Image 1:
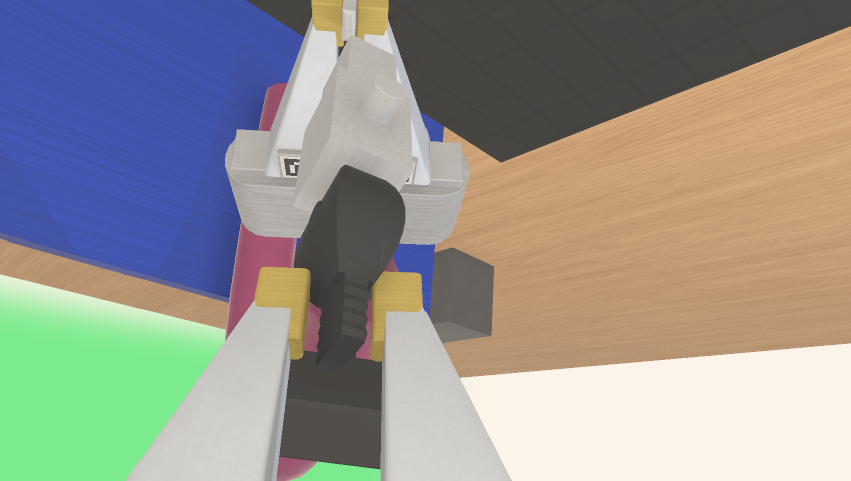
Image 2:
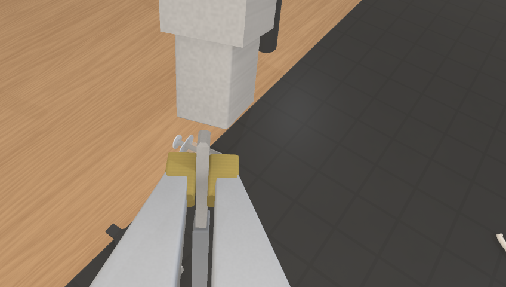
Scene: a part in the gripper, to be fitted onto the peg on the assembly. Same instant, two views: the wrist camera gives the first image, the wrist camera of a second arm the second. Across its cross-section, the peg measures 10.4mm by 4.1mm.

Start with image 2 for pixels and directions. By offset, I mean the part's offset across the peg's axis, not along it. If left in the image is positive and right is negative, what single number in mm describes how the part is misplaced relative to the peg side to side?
-3.9 mm

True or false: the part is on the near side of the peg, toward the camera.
True

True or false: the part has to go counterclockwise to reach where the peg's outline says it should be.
True.

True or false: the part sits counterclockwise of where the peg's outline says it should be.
False.

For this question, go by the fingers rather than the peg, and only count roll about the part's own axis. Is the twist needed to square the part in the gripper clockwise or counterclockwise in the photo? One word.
counterclockwise

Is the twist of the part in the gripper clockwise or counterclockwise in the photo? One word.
clockwise
